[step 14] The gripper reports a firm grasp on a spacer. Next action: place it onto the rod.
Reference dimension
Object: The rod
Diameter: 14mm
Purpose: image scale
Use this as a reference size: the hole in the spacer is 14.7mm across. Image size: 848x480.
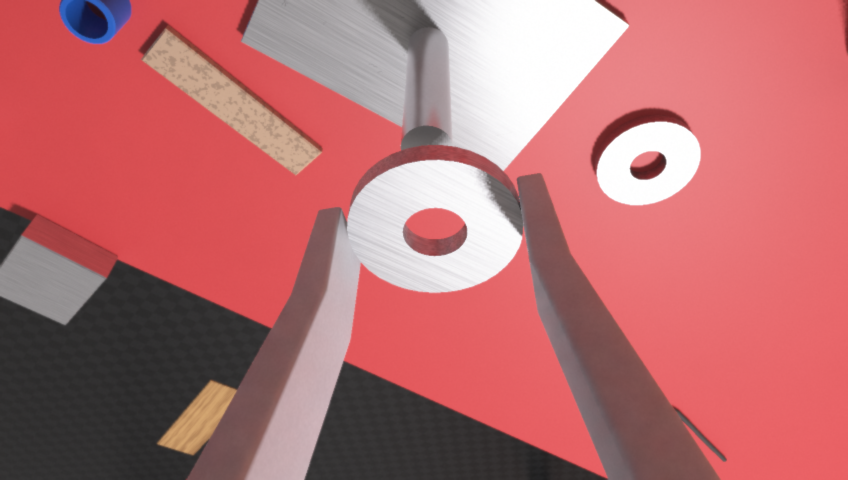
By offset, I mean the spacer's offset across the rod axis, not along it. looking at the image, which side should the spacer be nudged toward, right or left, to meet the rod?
left

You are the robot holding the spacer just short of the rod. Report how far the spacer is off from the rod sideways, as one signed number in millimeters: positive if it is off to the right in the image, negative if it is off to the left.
+2 mm
